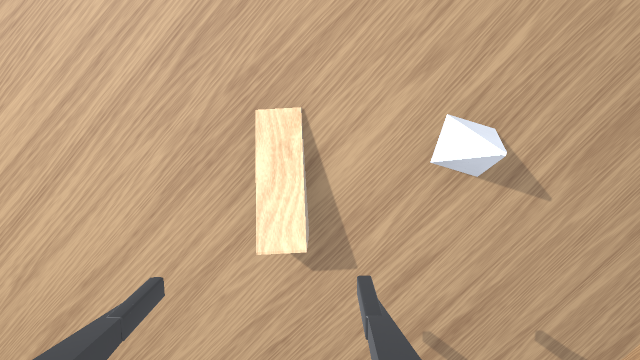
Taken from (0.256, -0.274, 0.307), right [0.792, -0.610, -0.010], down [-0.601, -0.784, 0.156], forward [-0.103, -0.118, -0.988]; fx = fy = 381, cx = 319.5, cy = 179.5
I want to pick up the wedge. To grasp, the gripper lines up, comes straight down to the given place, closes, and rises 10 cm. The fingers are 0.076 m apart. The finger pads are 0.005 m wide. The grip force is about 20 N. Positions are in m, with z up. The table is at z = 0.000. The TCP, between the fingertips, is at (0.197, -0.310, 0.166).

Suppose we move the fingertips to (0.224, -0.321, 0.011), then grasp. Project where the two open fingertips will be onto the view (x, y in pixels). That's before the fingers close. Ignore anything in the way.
(279, 192) and (375, 191)

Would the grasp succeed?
No
